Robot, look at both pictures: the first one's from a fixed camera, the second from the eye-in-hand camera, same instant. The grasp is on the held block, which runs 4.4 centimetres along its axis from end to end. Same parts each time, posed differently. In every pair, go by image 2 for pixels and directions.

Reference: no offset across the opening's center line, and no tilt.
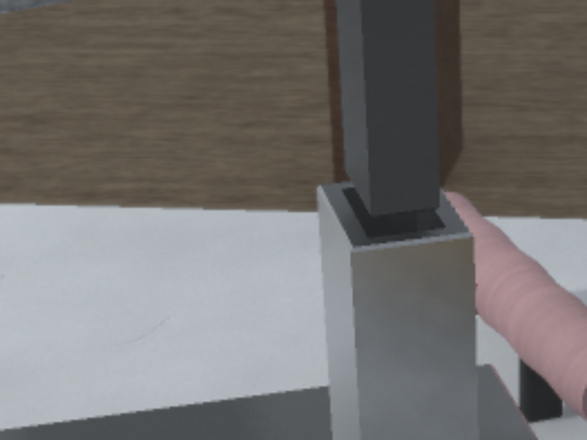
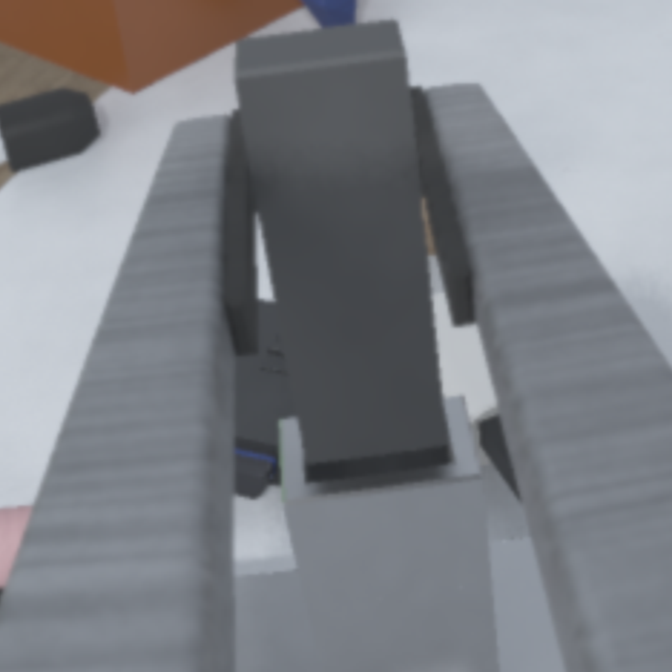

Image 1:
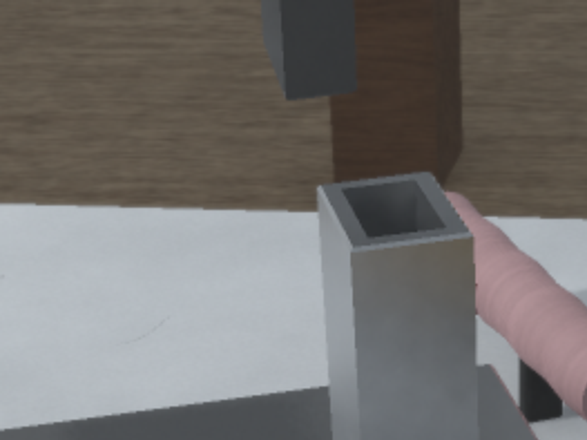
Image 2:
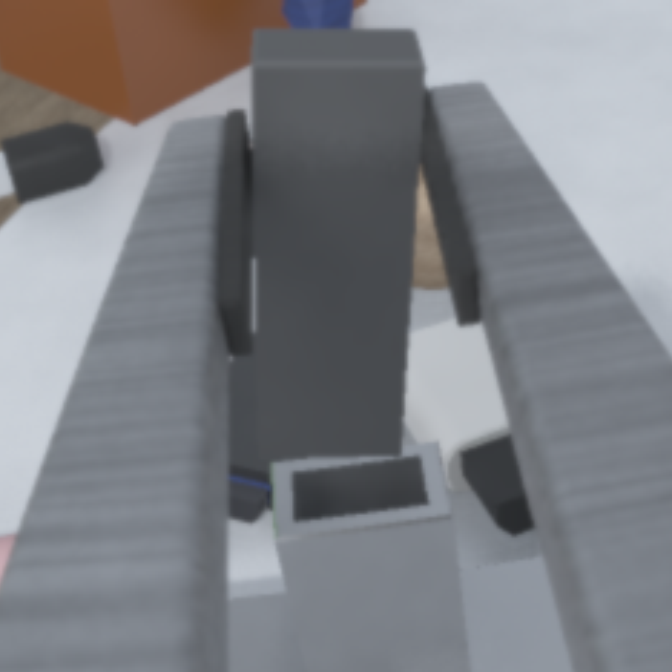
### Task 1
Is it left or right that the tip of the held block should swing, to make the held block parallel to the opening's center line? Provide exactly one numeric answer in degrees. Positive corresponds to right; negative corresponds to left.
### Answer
8
